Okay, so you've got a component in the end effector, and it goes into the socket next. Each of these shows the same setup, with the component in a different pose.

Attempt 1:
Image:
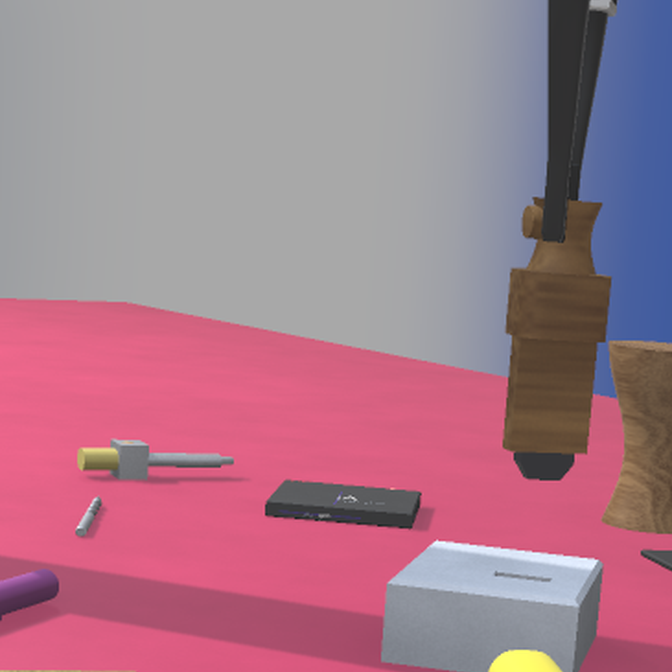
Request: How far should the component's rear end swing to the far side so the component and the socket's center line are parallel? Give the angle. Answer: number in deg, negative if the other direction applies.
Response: 0

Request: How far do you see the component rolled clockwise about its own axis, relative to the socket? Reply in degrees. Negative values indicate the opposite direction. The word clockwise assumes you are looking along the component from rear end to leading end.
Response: -29

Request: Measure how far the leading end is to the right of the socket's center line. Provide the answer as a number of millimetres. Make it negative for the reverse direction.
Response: 2.7

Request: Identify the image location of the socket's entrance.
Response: (522, 576)

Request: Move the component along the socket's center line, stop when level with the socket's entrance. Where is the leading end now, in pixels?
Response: (532, 577)

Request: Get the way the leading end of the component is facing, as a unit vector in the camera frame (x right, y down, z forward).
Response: [-0.08, 0.98, 0.20]

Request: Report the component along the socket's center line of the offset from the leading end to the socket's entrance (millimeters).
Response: 26.4

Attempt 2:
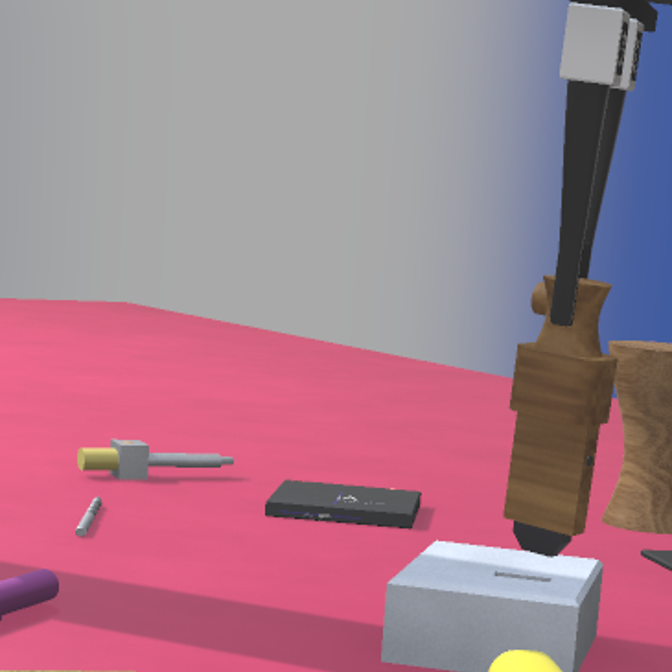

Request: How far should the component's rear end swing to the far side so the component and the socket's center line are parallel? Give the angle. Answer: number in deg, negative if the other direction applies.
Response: 3

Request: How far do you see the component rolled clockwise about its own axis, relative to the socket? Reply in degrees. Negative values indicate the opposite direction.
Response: 22

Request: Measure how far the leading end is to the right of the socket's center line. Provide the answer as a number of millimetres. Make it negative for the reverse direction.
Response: 3.8

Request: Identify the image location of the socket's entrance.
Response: (522, 576)

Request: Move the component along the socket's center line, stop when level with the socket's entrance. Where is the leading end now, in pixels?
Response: (537, 578)

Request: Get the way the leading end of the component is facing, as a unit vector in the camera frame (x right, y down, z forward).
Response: [-0.13, 0.96, 0.25]

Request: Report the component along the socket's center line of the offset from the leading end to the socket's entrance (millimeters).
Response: 6.9

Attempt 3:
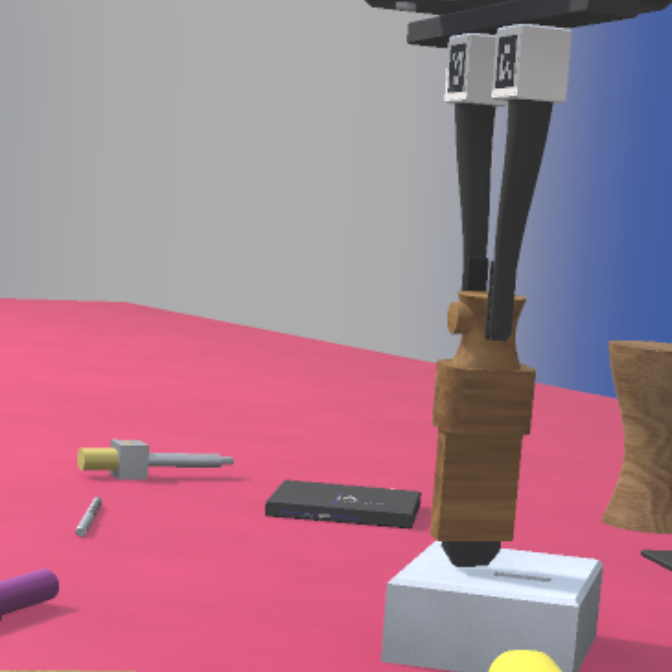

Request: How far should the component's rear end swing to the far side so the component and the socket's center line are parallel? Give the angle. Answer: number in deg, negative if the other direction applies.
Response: 2

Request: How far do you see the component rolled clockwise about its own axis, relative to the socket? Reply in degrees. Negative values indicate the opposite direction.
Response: -30

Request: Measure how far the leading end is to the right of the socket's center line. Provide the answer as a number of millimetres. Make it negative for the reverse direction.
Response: -14.4

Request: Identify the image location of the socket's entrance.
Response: (522, 576)

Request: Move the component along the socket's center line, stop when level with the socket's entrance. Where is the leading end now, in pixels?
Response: (468, 568)

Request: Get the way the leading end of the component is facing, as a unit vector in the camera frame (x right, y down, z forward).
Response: [-0.08, 0.97, 0.24]

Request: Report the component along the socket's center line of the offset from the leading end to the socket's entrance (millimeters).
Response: 1.0

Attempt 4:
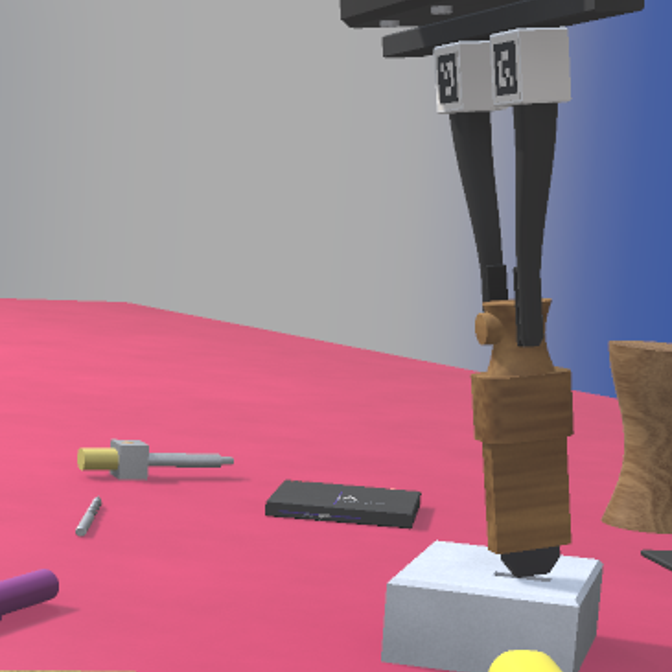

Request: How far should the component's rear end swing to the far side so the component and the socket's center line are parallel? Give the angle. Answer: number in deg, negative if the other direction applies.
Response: 1

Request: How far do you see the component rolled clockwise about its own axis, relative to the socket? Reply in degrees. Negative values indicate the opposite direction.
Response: -32

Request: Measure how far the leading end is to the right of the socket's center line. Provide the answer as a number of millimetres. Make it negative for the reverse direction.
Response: 2.2

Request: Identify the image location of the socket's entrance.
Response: (522, 576)

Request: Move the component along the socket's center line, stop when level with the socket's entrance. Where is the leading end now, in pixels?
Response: (531, 577)

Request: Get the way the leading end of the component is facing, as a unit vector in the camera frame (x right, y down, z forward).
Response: [0.06, 0.97, 0.21]

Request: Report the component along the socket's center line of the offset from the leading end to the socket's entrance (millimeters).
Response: 0.8

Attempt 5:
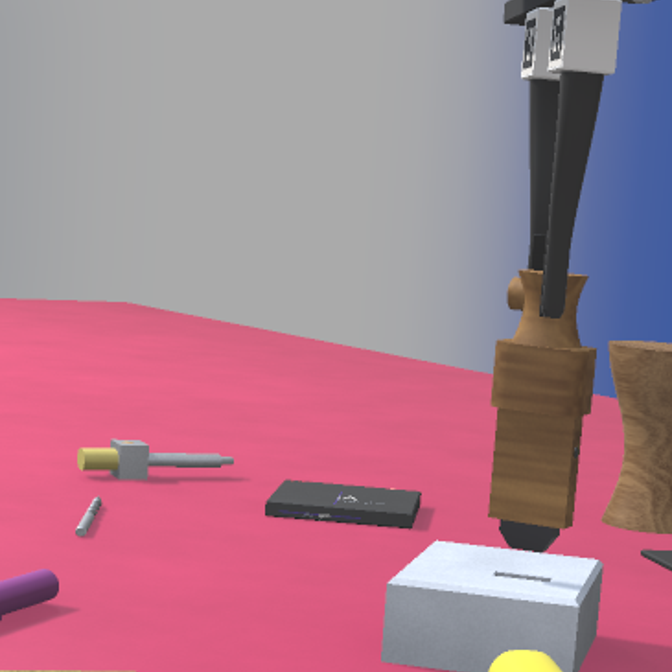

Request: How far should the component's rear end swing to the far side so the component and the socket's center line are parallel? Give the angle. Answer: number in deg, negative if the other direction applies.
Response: 0

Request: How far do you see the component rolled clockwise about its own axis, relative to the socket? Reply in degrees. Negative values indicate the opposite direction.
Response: 12

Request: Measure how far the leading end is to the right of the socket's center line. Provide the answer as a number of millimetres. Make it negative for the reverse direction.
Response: 0.6

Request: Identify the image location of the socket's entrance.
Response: (522, 576)

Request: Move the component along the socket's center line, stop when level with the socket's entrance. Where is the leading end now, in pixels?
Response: (524, 579)

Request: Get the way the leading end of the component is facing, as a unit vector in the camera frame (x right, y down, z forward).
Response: [-0.08, 0.98, 0.20]

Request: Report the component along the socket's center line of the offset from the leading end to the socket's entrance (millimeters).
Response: 8.1

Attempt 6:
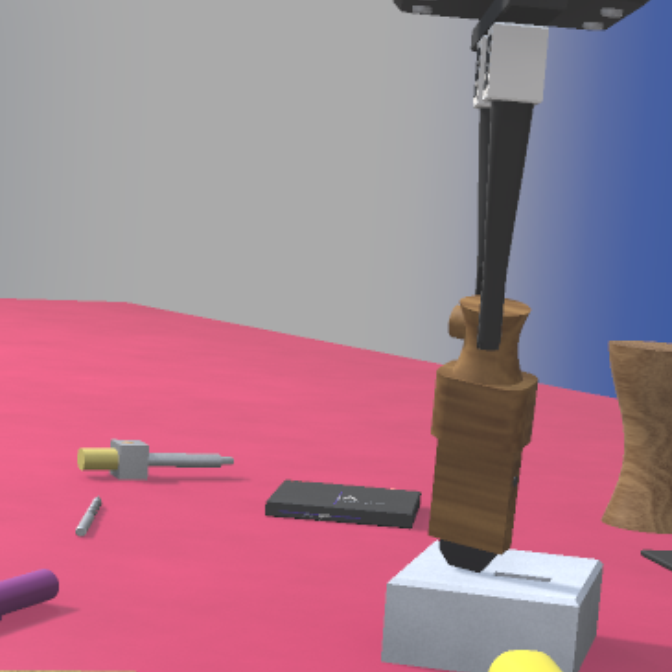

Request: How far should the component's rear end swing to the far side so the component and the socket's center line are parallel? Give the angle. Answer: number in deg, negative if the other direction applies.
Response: 12

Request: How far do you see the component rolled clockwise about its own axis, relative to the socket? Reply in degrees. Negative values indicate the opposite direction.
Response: 12

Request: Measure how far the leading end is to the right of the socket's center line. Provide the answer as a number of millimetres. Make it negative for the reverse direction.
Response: -15.0

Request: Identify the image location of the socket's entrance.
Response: (522, 576)

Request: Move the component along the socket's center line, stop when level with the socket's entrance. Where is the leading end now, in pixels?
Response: (466, 570)

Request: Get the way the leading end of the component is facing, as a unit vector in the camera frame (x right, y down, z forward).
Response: [-0.10, 0.91, 0.40]

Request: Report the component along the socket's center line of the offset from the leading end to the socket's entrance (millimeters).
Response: 0.9

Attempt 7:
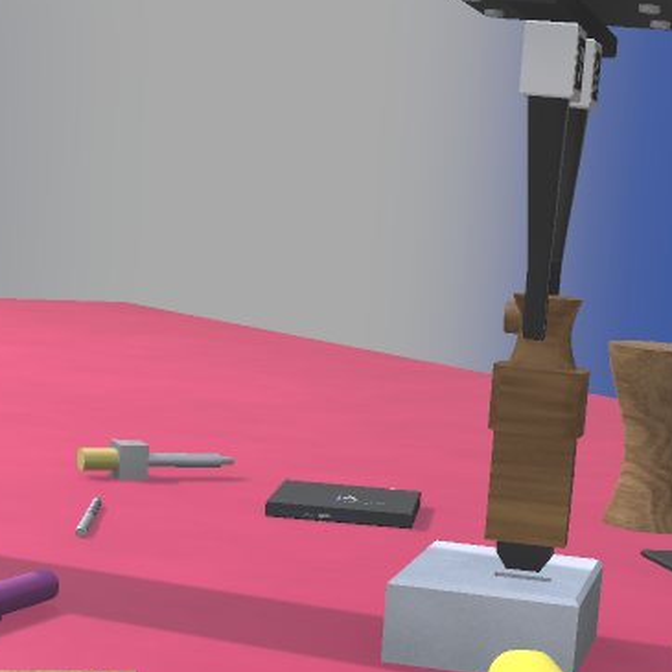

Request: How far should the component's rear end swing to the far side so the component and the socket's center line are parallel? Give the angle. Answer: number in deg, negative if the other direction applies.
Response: 0

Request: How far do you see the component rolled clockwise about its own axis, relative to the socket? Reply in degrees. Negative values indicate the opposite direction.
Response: 0

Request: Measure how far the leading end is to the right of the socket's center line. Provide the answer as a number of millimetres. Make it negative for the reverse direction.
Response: 0.0

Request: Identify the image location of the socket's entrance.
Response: (522, 576)

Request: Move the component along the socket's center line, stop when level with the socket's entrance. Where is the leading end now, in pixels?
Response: (522, 576)

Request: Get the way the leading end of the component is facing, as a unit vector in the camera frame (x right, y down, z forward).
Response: [-0.08, 0.98, 0.20]

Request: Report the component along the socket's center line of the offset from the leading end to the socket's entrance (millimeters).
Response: 2.0

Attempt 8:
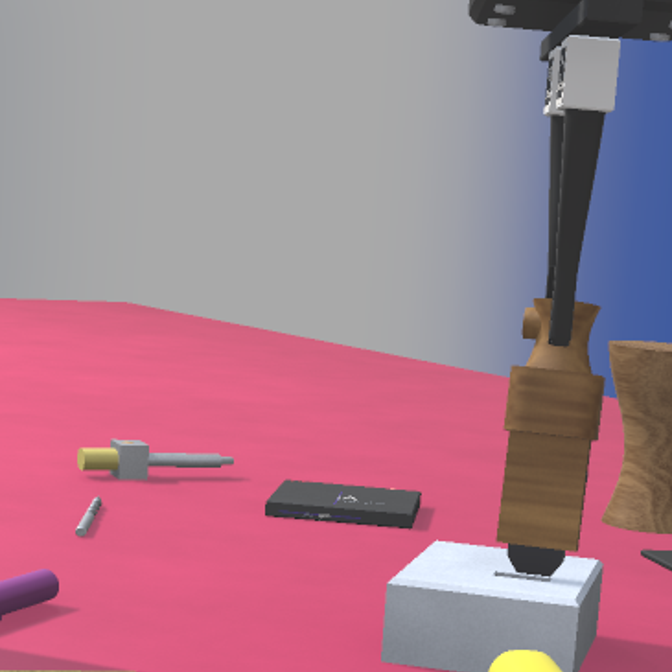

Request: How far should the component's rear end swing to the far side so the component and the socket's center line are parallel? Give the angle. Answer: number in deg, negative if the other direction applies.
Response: -9

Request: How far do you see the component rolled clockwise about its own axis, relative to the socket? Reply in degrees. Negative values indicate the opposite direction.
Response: -1

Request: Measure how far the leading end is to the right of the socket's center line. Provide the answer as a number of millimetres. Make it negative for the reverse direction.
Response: 2.8

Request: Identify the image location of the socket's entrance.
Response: (522, 576)

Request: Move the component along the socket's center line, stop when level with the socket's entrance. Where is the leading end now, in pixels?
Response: (533, 577)

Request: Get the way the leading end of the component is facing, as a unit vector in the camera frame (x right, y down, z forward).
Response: [-0.12, 0.99, 0.04]

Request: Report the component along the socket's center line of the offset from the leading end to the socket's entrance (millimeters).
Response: 0.9
